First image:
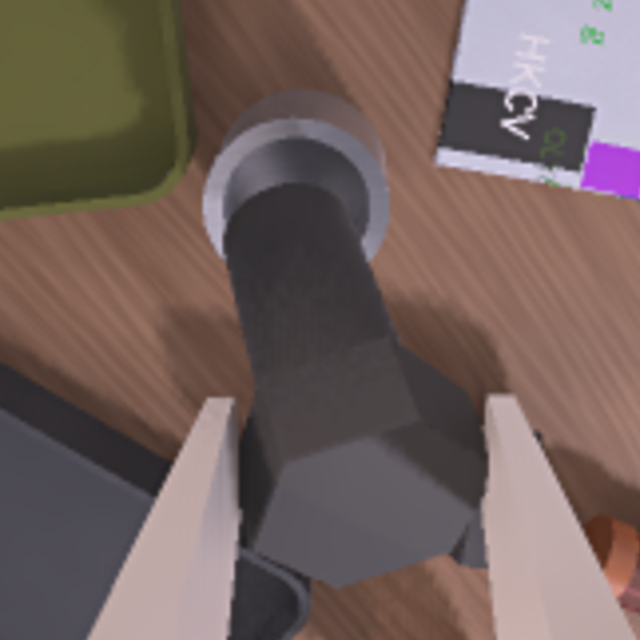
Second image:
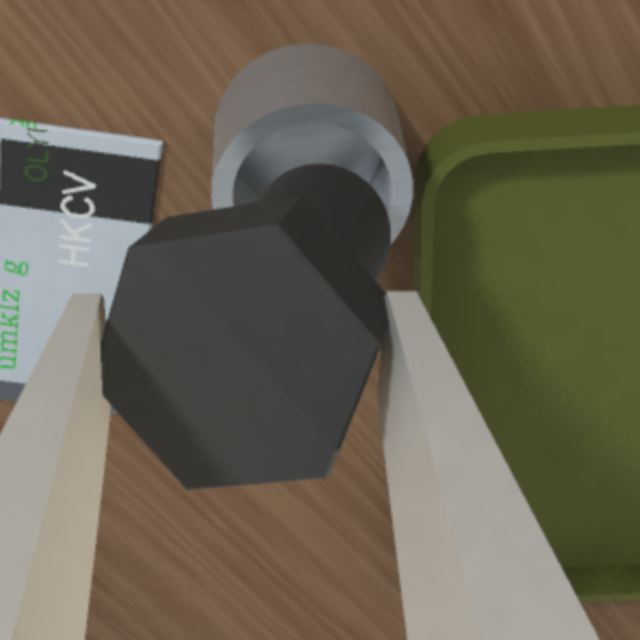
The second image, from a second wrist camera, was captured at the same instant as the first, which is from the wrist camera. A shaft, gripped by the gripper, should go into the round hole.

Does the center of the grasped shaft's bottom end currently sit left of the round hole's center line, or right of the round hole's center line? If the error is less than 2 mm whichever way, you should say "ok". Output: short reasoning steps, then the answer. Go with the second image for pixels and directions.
Tip at (322, 230), round hole at (311, 196)
Gap along the axis ≈ 12.8 mm
Pushed straight in, it lands at (318, 194)
Its miss has a component of 7.1 px right
Scale that way ≈ 5.4 px/mm
Offset = 7.1 / 5.4 = 1.3 mm
Answer: ok
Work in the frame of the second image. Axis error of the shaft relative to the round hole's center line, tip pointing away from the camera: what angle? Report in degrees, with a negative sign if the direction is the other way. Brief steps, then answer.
Tip at (322, 230)
50 mm back along its center line: (261, 318)
If it were straight, that would be at (340, 412)
The difference has a component of 85.8 px toward the camera
At about 5.61 px/mm, that's 85.8 / 5.61 = 15.3 mm
Its rear end leans asin(15.3 / 50) = 18° that way, so its tip points away from the camera
Answer: 18
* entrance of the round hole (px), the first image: (296, 208)
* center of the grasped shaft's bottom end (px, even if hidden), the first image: (286, 231)
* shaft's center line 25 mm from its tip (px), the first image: (312, 316)
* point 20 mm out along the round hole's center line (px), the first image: (290, 243)
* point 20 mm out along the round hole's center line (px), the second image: (317, 253)
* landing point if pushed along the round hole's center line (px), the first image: (289, 210)
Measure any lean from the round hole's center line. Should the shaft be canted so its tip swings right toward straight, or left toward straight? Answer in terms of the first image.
Right
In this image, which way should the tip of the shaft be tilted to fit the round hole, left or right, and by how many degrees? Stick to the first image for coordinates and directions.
Right, 16 degrees
